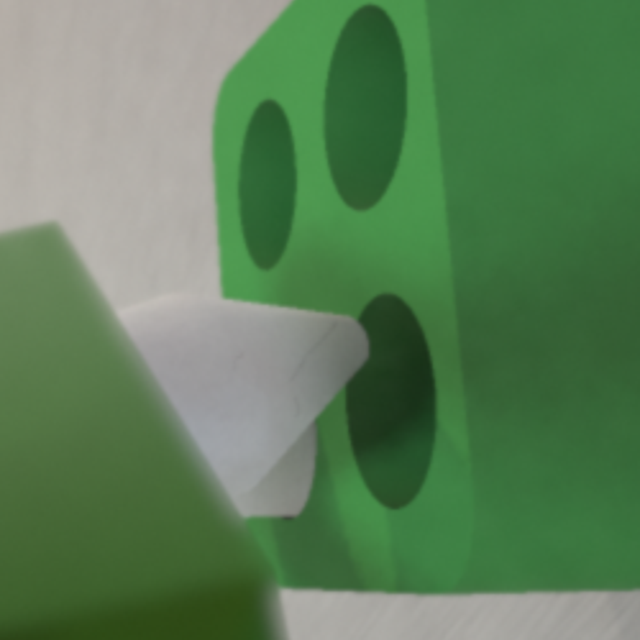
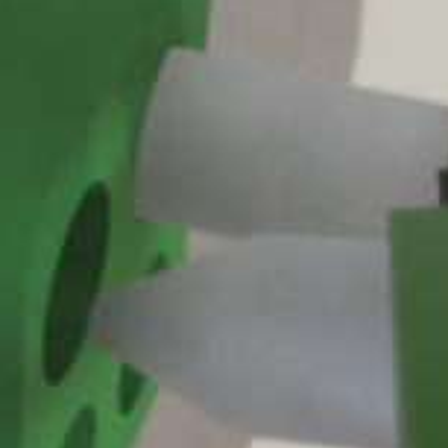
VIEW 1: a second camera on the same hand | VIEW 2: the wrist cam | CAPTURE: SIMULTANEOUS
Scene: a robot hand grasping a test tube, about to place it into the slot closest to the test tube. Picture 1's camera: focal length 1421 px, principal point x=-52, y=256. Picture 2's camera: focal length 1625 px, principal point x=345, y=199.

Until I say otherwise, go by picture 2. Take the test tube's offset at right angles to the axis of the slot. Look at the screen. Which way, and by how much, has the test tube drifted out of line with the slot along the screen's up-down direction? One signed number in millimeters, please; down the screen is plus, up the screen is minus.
+3 mm

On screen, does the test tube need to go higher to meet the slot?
Yes

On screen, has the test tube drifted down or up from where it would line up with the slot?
Down

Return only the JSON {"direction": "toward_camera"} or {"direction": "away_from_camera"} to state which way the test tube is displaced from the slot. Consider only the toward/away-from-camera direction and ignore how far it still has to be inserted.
{"direction": "away_from_camera"}

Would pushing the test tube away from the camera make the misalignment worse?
Yes

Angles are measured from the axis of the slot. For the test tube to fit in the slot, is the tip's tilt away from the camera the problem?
Yes

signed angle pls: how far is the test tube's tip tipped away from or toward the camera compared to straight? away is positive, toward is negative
+21°

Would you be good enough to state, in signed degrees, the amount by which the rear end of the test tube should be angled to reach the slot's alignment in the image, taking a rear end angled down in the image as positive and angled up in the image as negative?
+7°

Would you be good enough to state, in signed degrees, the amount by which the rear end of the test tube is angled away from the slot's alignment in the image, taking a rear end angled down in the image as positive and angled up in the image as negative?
-7°

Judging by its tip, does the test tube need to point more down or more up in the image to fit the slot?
up
